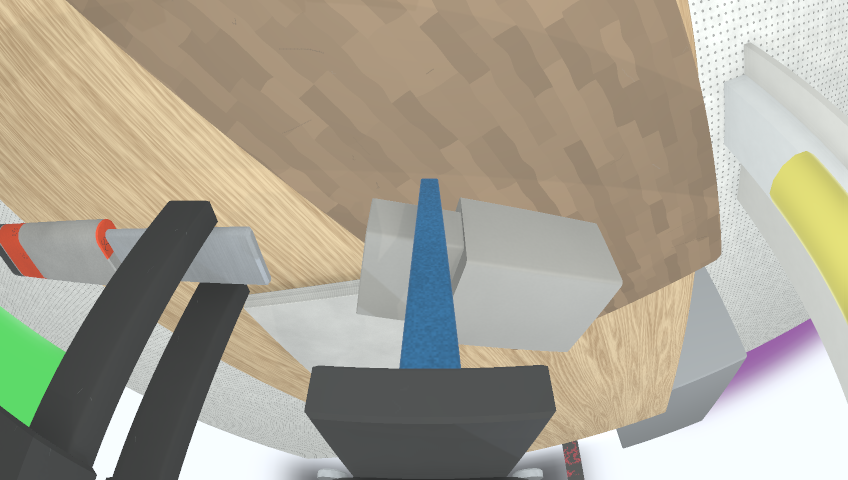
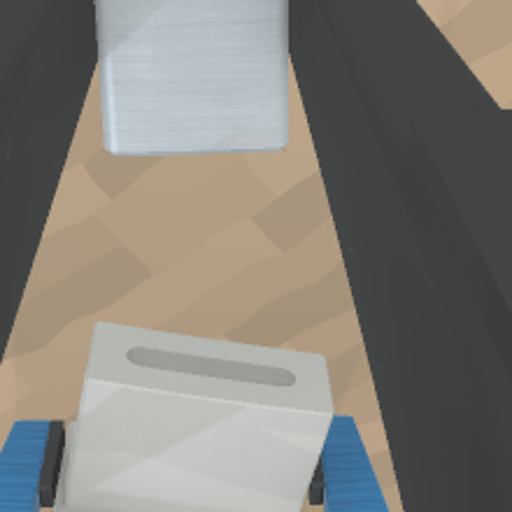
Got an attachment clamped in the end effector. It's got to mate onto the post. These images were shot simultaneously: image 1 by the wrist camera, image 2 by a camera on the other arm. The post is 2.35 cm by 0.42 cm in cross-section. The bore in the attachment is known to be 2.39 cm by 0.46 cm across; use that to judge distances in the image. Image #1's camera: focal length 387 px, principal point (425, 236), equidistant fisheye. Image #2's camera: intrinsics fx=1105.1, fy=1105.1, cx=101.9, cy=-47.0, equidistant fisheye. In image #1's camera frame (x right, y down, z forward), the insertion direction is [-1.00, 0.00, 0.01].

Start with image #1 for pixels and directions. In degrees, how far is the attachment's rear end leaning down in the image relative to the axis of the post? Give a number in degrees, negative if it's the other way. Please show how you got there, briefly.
Leading end at (363, 259)
50 mm back along its center line: (528, 283)
If it were straight, that would be at (538, 258)
The difference has a component of 25.2 px down in the image
At about 3.38 px/mm, that's 25.2 / 3.38 = 7.5 mm
Its rear end leans asin(7.5 / 50) = 9° that way, so its leading end points up in the image
Answer: 9

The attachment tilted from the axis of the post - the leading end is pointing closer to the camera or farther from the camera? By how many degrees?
9 degrees closer

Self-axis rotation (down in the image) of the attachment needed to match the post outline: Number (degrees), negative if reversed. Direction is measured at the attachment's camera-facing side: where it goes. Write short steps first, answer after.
Across its leading end, its midline runs from (360, 278) to (366, 242)
Matched to the post, that would run from (360, 278) to (366, 242)
So it's rolled about 0°
Answer: 0

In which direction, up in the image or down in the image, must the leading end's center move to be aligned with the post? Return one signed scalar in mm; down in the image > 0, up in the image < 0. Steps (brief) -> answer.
Leading end at (363, 259), post at (261, 257)
Gap along the axis ≈ 32.6 mm
Pushed straight on, it lands at (257, 258)
Its miss has a component of 1.4 px down in the image
Scale that way ≈ 3.31 px/mm
Offset = 1.4 / 3.31 = 0.4 mm
Answer: -0.4

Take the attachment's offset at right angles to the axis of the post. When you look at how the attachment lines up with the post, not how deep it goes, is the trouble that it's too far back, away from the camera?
No

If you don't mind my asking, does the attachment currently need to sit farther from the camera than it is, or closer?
farther

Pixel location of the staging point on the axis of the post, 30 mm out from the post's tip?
(355, 258)

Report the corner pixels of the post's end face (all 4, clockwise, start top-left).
(252, 229), (271, 277), (269, 282), (249, 234)

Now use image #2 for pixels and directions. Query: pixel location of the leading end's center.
(211, 367)

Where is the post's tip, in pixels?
(196, 151)

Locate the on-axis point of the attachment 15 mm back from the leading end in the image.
(191, 447)

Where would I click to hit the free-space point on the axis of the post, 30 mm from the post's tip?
(201, 344)

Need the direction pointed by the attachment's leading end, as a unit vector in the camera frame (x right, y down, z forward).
[0.15, -0.95, -0.26]

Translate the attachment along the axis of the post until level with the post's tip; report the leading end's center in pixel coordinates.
(207, 157)
